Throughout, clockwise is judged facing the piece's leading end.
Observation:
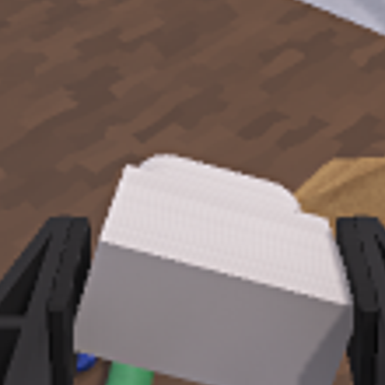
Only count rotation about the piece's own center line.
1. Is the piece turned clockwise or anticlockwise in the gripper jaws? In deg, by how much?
17° anticlockwise
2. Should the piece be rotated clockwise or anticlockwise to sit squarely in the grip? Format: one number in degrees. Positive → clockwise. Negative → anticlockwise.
+17
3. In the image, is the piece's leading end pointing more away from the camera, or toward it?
away
